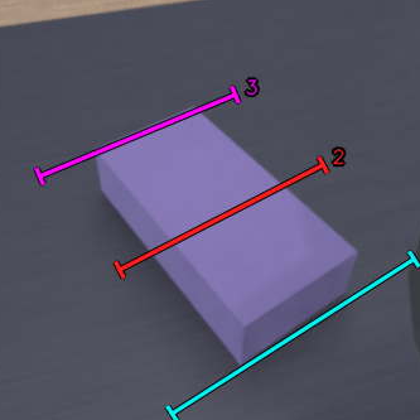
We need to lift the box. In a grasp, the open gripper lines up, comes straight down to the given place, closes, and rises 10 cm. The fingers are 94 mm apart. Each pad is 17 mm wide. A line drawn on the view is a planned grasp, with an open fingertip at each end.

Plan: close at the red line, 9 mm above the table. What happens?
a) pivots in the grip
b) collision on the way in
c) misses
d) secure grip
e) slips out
d
